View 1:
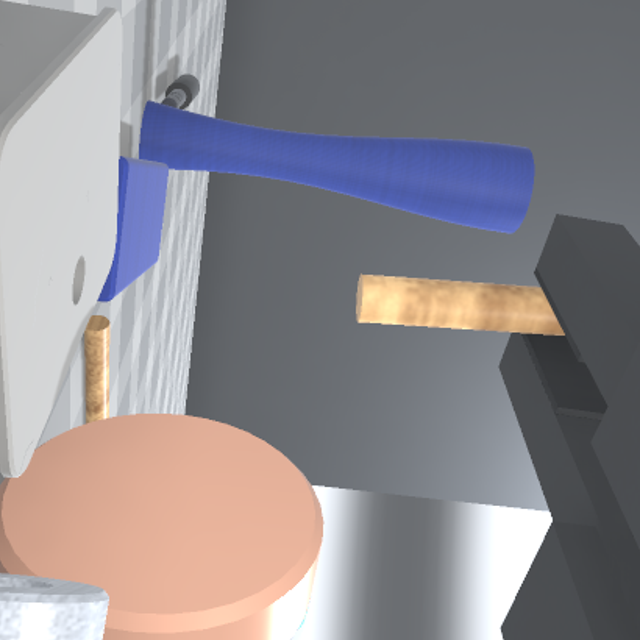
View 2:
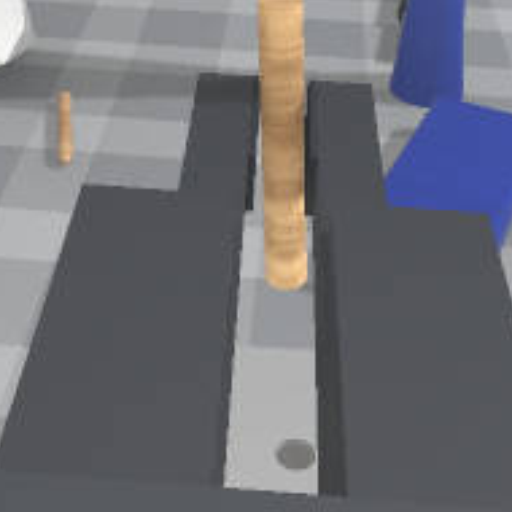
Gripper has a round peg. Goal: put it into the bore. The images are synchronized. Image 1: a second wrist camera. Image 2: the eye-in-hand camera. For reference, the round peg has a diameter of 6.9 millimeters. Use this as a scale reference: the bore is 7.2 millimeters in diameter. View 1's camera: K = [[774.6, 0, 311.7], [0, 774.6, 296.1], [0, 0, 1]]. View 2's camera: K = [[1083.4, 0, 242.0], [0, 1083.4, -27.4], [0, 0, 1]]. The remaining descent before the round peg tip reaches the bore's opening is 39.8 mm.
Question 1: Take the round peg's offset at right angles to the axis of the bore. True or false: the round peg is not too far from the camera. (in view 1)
True
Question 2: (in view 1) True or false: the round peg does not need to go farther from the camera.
False
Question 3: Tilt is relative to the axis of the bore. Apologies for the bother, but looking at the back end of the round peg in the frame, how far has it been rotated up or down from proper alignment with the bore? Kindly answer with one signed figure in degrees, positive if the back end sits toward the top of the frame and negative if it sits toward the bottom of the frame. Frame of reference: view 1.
+4°
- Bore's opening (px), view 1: (78, 280)
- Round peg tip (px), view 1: (359, 298)
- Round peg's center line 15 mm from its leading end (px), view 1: (462, 305)
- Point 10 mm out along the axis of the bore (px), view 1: (149, 289)
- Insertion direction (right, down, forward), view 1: [-0.99, -0.13, -0.09]
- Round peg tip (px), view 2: (286, 276)
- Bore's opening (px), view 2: (295, 454)
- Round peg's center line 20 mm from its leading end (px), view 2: (283, 172)
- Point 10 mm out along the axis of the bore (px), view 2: (298, 411)
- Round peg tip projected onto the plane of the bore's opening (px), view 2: (274, 456)
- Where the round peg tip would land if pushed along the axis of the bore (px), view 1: (77, 260)
